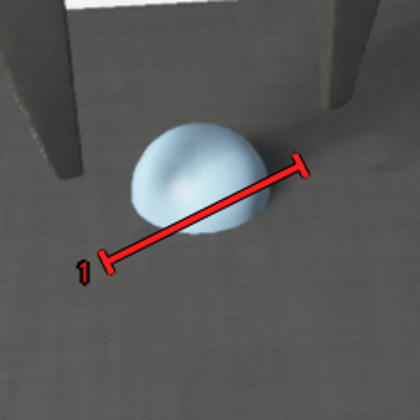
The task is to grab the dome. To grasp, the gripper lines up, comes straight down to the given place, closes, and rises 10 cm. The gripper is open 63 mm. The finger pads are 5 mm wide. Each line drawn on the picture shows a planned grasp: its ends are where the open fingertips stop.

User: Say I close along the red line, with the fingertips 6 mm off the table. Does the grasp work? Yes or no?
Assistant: No
